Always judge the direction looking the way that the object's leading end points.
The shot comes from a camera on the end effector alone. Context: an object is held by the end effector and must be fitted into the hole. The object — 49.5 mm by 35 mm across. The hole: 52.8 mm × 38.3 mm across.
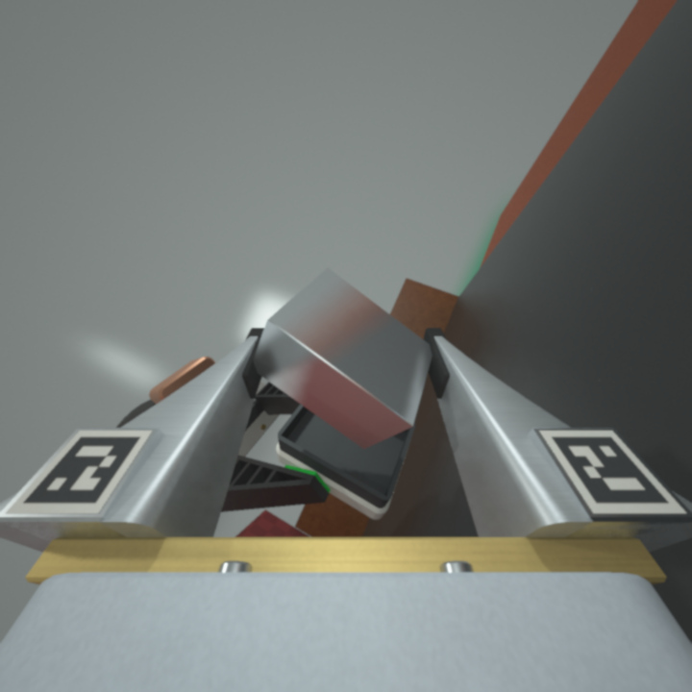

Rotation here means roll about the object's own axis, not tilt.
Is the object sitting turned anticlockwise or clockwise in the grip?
clockwise
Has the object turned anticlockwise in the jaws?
no
